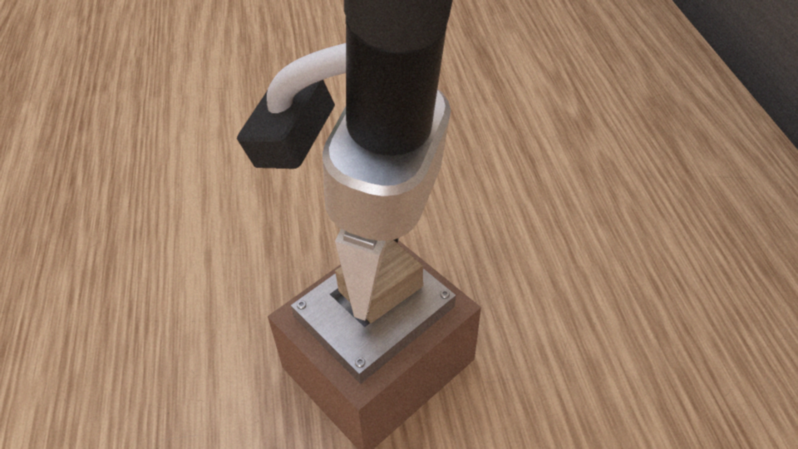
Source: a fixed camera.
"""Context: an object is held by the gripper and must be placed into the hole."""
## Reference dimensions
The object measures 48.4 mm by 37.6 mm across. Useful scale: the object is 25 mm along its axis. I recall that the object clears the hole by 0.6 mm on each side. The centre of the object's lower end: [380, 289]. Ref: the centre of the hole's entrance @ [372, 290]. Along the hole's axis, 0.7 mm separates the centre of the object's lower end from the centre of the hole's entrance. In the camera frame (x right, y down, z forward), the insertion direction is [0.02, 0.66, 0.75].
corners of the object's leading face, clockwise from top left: [339, 291], [390, 257], [422, 286], [371, 323]
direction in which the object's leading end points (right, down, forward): [0.04, 0.67, 0.74]
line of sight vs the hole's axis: 35.9°
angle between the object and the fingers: 9.3°
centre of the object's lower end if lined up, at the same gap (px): [372, 290]
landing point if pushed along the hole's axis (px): [381, 289]

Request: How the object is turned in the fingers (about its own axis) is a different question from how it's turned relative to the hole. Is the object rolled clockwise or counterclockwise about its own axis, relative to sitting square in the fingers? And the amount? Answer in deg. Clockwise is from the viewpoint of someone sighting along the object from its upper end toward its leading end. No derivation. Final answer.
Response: clockwise, 30.5°

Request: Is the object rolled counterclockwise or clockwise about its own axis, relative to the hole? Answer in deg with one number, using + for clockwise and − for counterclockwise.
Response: 2.8

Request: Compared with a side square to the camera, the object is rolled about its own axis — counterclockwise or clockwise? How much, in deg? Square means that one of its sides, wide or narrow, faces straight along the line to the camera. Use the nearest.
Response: counterclockwise, 34.7°

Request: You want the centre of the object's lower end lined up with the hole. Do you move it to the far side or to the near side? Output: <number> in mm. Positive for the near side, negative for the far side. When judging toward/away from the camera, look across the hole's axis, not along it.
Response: 0.4
